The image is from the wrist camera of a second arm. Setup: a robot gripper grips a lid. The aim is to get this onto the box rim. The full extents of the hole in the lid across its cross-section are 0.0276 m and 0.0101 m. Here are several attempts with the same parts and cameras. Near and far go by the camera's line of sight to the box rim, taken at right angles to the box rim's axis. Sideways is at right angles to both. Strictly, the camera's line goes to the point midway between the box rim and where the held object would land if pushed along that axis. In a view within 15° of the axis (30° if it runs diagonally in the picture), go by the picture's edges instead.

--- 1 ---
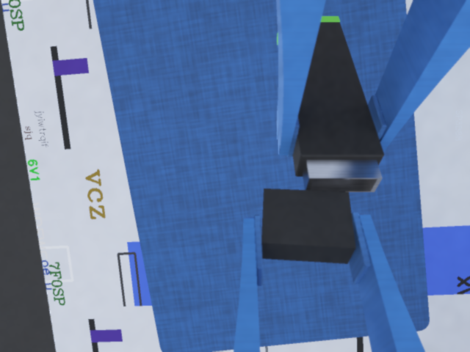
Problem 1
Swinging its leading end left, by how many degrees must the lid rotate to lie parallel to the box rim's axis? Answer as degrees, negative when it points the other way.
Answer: +5

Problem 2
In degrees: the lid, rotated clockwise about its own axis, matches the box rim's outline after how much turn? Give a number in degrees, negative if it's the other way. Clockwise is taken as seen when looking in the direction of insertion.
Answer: +4

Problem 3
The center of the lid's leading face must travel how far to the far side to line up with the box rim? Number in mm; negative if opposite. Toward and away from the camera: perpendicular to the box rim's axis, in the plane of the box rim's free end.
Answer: -2.9

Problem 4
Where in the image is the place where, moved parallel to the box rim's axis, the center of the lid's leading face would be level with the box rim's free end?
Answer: [303, 195]

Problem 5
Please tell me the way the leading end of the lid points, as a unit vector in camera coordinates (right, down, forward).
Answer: [0.09, -0.80, 0.59]

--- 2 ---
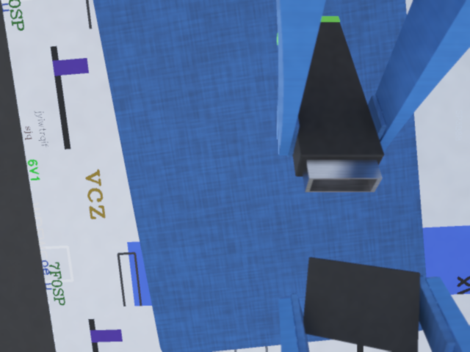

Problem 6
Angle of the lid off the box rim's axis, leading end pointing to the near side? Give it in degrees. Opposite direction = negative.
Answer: +21

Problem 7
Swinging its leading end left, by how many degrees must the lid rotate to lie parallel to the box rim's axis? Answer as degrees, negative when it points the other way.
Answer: +16

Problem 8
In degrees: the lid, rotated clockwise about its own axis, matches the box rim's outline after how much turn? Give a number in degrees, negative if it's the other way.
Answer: +15

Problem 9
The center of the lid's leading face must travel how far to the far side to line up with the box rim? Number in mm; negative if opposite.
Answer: +2.1

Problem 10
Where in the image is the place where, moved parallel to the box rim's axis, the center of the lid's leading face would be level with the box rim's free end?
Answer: [342, 182]

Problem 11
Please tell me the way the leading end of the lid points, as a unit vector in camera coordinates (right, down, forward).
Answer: [0.14, -0.97, 0.20]

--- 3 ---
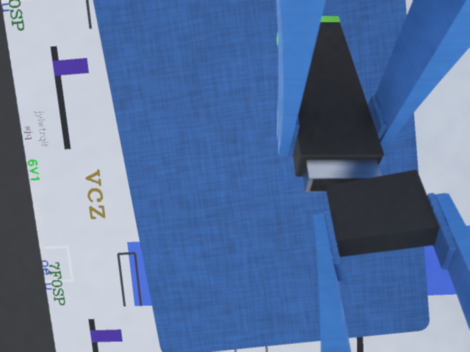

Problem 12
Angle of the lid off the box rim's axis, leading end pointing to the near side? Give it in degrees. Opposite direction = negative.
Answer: 0

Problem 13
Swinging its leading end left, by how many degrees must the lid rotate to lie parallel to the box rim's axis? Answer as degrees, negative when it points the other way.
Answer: 0

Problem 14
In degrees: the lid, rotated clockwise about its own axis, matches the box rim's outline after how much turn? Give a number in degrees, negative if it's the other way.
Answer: +18

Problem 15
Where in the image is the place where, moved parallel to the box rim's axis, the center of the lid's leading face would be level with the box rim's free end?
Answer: [369, 184]

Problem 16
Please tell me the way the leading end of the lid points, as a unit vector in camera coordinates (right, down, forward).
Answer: [0.00, -0.80, 0.60]

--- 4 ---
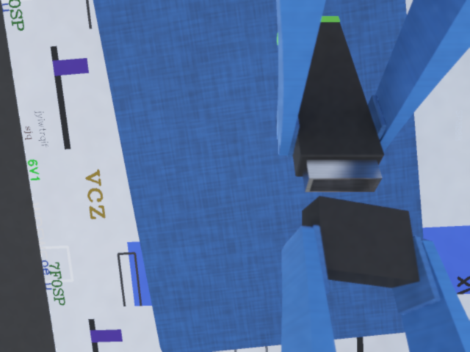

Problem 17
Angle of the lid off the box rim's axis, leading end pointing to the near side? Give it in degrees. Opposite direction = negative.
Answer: +8

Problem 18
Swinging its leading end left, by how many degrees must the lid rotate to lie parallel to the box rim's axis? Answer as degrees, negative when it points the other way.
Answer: +8

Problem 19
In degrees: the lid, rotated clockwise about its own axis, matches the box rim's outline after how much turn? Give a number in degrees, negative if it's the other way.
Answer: -13

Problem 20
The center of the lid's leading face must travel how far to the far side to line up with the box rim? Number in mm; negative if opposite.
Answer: +6.4

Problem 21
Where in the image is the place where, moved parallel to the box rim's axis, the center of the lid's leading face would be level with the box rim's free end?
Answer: [345, 174]

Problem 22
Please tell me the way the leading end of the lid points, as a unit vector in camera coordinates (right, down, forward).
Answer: [0.08, -0.89, 0.45]

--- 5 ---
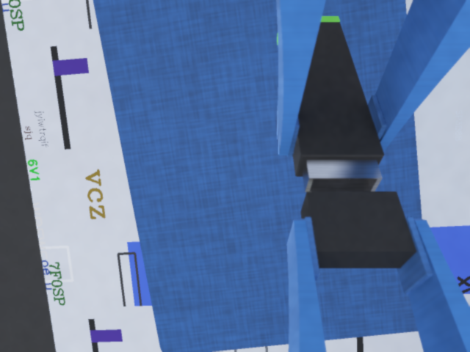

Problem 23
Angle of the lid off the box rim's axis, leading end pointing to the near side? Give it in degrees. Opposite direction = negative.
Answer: 0

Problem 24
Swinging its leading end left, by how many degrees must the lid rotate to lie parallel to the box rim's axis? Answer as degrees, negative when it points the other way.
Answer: 0

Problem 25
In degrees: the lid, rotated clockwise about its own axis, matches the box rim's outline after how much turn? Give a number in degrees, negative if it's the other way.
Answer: 0

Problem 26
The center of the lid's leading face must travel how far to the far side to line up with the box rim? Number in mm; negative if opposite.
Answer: 0.0

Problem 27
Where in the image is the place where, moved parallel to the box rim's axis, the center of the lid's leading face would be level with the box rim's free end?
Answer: [342, 185]

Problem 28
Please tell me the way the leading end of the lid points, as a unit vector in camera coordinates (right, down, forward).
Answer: [0.00, -0.80, 0.60]

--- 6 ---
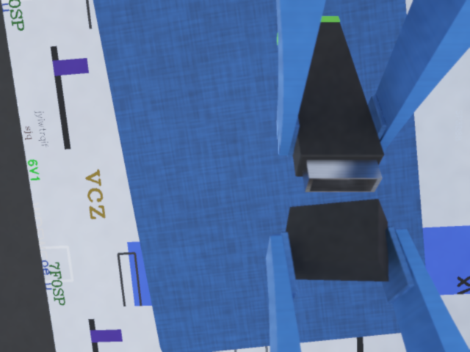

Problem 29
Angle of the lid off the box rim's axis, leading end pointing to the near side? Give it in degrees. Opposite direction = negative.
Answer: -6

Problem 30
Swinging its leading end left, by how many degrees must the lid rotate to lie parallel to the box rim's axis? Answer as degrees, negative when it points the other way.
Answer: +13

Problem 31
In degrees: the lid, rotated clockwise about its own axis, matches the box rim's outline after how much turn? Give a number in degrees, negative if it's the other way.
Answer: +30

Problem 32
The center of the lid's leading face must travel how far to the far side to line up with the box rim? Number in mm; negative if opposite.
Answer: -1.0

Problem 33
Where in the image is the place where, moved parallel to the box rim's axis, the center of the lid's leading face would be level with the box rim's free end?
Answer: [332, 188]

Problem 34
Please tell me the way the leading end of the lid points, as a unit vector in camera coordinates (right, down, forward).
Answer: [0.25, -0.76, 0.60]

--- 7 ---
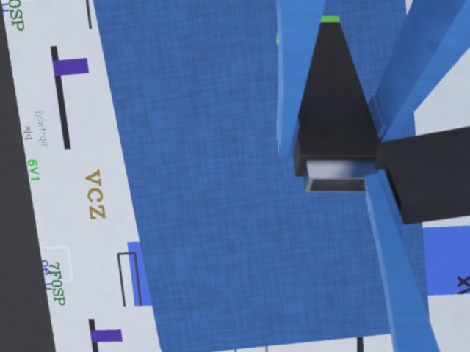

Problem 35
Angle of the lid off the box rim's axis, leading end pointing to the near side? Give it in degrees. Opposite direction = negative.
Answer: +2

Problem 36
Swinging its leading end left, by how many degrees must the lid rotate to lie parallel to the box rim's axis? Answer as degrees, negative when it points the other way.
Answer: -2

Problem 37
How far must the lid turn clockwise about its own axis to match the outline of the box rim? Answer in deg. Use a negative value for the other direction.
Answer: +13

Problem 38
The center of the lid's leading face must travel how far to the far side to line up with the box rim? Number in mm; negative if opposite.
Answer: +11.5

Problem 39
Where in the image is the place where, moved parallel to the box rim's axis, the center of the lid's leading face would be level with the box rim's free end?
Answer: [425, 142]

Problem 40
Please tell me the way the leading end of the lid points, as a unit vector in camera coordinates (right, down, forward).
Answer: [-0.05, -0.81, 0.59]

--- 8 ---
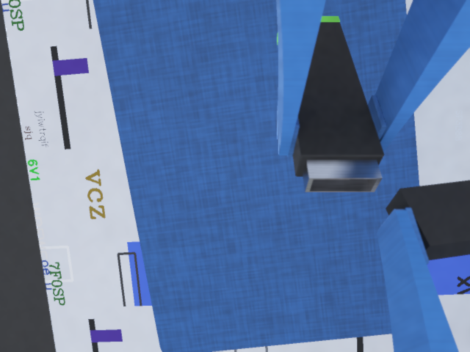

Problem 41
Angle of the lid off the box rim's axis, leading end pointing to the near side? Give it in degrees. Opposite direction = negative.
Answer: +4

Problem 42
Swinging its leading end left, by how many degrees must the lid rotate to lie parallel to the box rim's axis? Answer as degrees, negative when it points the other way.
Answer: -8

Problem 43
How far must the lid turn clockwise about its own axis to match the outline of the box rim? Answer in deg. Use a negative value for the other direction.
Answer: -1

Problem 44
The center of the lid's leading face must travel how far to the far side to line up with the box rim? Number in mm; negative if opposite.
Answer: -17.1

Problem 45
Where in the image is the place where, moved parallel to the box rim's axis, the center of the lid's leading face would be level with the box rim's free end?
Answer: [428, 188]

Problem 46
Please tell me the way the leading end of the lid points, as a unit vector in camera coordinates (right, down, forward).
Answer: [-0.15, -0.79, 0.59]
